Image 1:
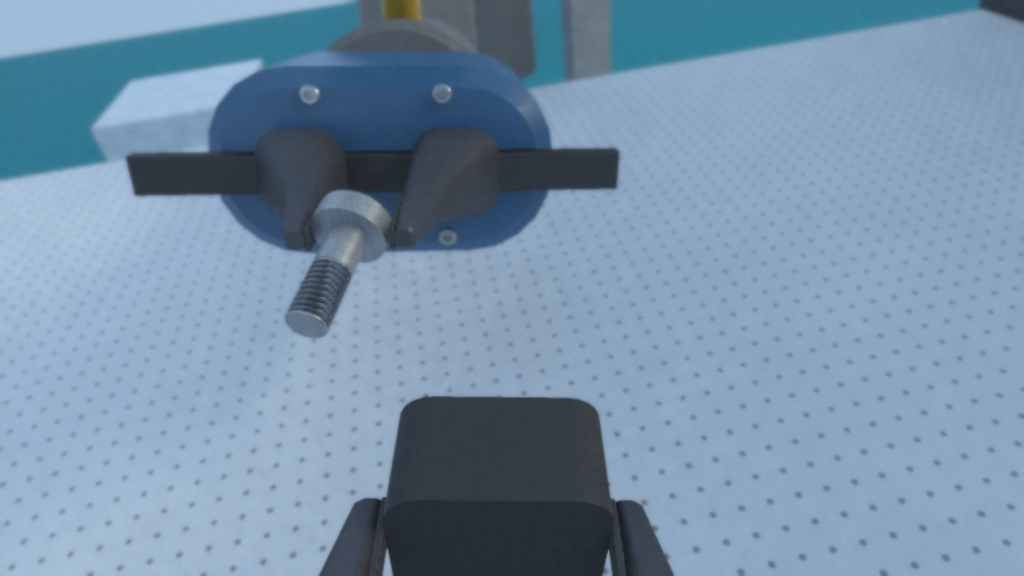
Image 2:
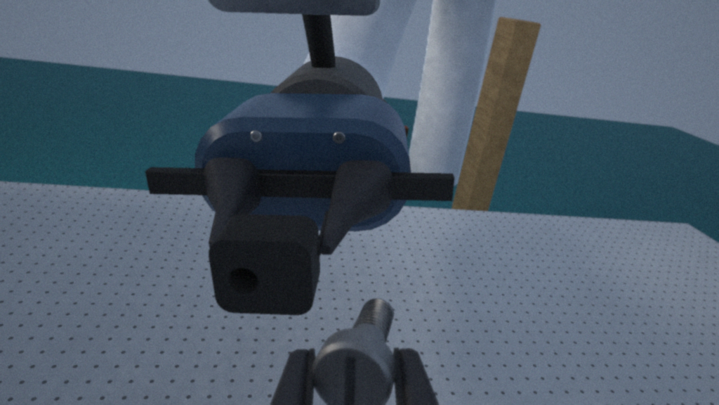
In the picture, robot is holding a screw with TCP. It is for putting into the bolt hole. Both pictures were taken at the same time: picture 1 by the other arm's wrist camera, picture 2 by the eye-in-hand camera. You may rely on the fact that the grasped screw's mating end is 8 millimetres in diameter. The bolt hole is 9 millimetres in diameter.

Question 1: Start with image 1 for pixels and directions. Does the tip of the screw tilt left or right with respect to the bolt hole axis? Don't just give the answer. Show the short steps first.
Tip at [305, 326]
20 mm back along its center line: [344, 244]
If it were straight, that would be at [330, 257]
The difference has a component of 14.5 px right
At about 5.23 px/mm, that's 14.5 / 5.23 = 2.8 mm
Its back end leans asin(2.8 / 20) = 8° that way, so its tip points left
Answer: Left
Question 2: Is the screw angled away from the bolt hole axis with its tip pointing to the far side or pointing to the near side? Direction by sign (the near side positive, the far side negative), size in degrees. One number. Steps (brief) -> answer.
Tip at [305, 326]
20 mm back along its center line: [344, 244]
If it were straight, that would be at [330, 257]
The difference has a component of 18.3 px to the near side
At about 4.06 px/mm, that's 18.3 / 4.06 = 4.5 mm
Its back end leans asin(4.5 / 20) = 13° that way, so its tip points to the far side
Answer: -13
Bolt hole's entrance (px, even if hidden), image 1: [534, 454]
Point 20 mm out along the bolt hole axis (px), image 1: [531, 362]
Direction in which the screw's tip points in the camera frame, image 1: [-0.18, 0.76, -0.63]
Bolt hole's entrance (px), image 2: [243, 280]
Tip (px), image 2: [378, 312]
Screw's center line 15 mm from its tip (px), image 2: [364, 345]
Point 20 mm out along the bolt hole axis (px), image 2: [220, 326]
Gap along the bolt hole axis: 21.3 mm
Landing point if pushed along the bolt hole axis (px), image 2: [378, 264]
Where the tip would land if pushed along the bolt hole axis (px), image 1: [270, 423]
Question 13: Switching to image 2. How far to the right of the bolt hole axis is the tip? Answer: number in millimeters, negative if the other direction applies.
36.4
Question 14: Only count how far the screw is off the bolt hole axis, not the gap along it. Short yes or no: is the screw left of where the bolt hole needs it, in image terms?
No
